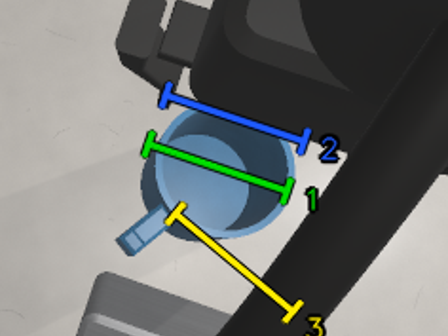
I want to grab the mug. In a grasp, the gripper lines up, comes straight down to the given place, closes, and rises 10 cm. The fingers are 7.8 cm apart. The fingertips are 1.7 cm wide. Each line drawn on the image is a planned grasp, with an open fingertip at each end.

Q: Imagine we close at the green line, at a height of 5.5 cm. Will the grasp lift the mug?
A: Yes.
